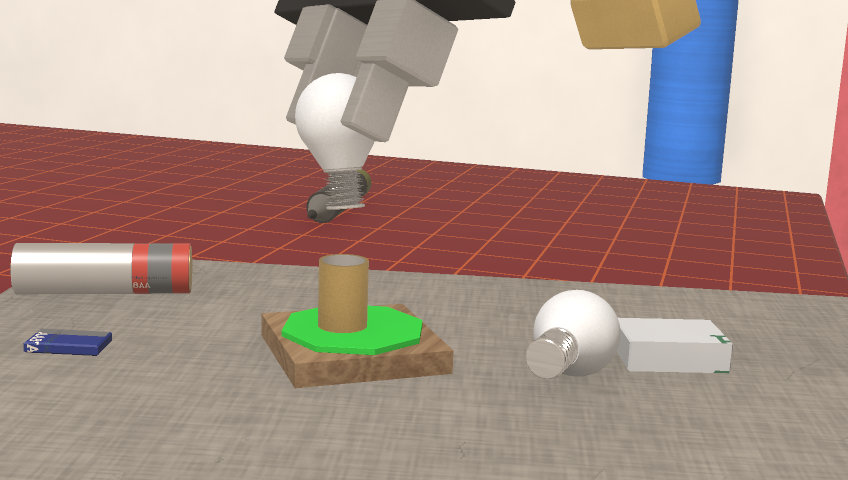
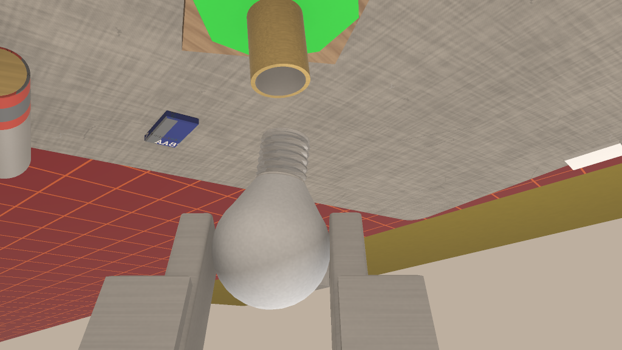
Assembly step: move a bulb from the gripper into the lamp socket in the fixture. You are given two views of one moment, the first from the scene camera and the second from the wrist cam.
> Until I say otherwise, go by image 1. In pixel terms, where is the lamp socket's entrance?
[343, 260]
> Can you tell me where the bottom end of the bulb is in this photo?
[345, 208]
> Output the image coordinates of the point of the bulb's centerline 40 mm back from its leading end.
[336, 92]
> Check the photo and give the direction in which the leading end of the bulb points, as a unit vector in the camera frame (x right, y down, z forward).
[0.07, 0.99, 0.07]
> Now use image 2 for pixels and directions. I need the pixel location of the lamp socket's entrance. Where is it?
[280, 81]
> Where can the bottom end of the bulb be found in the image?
[286, 138]
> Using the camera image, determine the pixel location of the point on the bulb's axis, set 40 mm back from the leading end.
[267, 281]
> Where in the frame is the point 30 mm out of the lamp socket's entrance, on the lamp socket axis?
[288, 175]
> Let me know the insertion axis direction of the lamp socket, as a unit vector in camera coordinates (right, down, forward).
[-0.09, -0.92, 0.38]
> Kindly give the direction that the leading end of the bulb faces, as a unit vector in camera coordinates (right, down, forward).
[0.10, -0.92, 0.39]
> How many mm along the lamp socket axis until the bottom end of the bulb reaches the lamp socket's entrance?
18.9 mm
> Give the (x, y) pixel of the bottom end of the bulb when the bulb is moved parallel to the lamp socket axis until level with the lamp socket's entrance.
[281, 81]
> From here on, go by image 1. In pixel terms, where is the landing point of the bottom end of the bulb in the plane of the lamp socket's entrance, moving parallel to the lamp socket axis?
[344, 260]
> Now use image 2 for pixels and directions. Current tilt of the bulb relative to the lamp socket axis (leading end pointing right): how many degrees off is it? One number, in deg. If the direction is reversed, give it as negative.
11
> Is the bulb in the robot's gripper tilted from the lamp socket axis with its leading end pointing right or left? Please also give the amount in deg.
Right, 11 deg
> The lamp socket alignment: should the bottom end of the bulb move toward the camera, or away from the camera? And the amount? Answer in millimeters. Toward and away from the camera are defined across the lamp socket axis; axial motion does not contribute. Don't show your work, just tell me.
Away, 0.2 mm
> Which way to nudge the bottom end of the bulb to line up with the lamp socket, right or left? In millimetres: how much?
Left, 0.2 mm
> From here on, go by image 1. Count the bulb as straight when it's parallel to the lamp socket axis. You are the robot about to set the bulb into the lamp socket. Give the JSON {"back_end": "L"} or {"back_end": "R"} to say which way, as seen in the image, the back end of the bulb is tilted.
{"back_end": "L"}
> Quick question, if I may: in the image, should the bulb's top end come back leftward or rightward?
It should come back 6° rightward.
